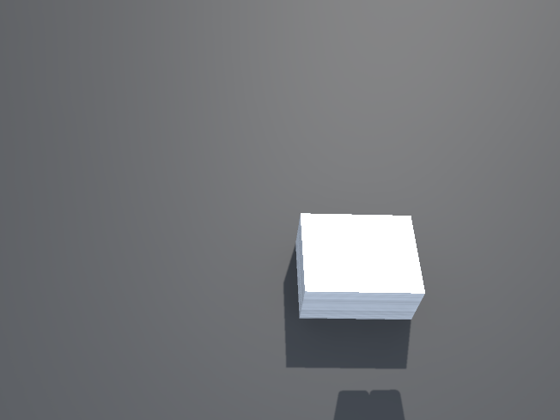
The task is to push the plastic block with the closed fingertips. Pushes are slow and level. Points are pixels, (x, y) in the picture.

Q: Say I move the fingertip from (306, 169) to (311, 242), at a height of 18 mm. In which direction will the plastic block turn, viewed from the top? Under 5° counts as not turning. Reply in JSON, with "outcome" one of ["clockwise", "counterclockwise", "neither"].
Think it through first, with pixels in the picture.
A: In the picture, it goes mostly down.
The center of mass is at (355, 266). Projected to the push's height, it's at (358, 257).
The push's line passes left of the center of mass.
Pushing down, left of the center of mass, turns it counterclockwise.
Answer: {"outcome": "counterclockwise"}
